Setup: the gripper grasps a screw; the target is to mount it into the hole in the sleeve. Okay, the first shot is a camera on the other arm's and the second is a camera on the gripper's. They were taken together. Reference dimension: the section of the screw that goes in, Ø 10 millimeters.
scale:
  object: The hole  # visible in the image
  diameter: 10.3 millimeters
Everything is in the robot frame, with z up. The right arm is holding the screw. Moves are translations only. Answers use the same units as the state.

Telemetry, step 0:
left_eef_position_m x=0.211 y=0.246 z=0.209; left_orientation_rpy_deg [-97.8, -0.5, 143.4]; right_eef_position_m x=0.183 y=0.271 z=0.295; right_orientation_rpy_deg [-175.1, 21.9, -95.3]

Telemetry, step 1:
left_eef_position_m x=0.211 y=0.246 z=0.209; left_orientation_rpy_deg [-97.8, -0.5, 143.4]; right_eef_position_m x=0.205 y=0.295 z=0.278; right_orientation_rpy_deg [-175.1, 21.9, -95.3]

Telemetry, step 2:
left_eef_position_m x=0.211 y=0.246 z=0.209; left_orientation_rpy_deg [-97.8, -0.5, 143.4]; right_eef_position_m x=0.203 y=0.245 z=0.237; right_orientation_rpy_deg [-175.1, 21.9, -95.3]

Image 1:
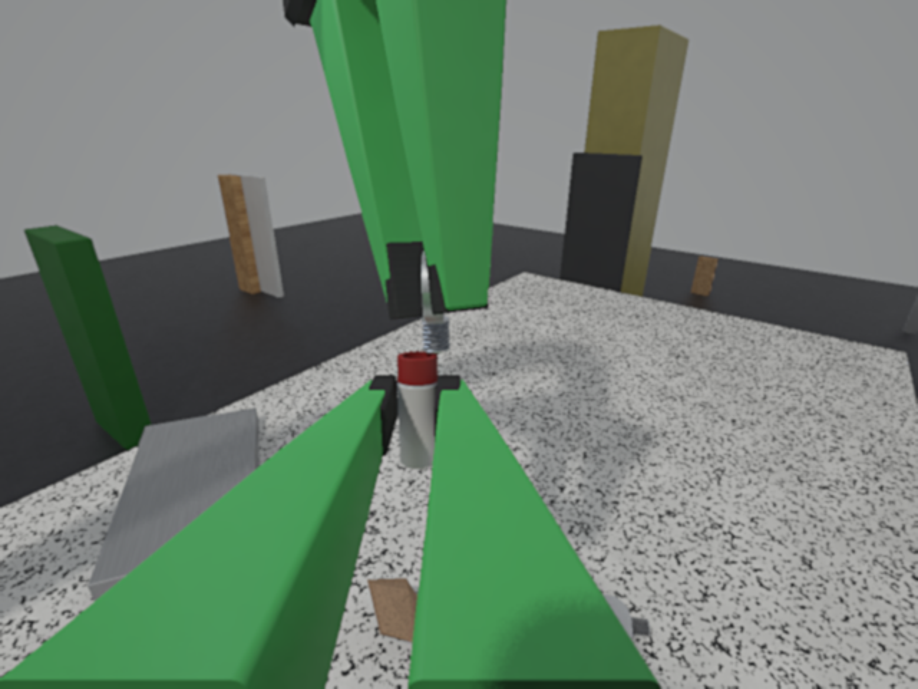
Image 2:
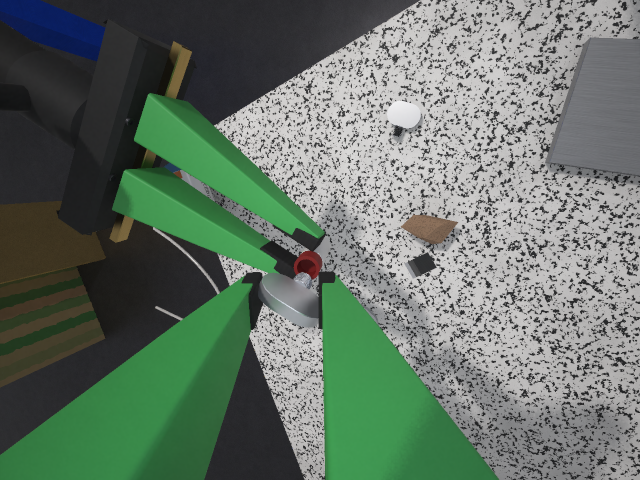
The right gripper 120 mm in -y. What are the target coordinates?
x=0.203 y=0.125 z=0.237
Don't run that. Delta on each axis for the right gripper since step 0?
x=0.020 y=-0.026 z=-0.058
